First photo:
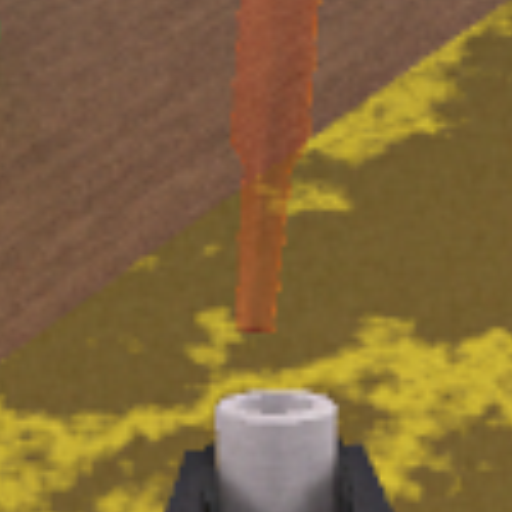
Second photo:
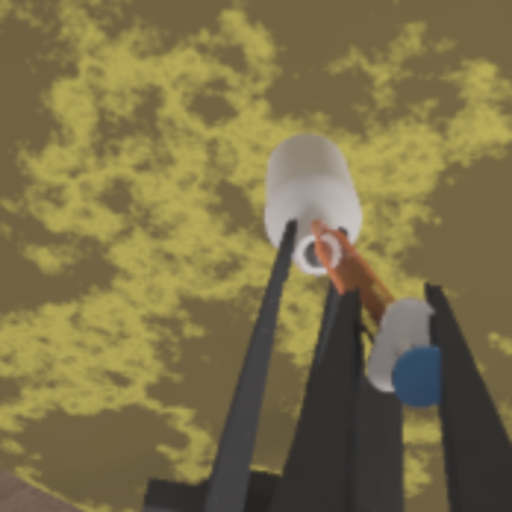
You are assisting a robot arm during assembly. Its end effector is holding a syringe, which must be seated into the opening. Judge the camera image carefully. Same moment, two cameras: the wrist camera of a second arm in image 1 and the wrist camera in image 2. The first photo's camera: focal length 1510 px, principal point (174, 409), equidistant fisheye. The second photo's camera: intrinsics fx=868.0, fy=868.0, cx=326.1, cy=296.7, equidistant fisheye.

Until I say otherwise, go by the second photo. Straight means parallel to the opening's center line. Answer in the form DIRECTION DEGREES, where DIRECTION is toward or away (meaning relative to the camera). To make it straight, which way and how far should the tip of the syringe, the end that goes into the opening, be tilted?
toward 3
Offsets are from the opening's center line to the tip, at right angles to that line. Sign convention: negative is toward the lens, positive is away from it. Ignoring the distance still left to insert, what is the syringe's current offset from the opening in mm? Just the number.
-10.6
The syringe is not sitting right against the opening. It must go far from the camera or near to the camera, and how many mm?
Far from the camera, by 10.6 mm.
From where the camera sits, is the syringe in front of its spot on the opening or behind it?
in front
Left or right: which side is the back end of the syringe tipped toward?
Right
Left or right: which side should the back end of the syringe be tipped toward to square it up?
Left
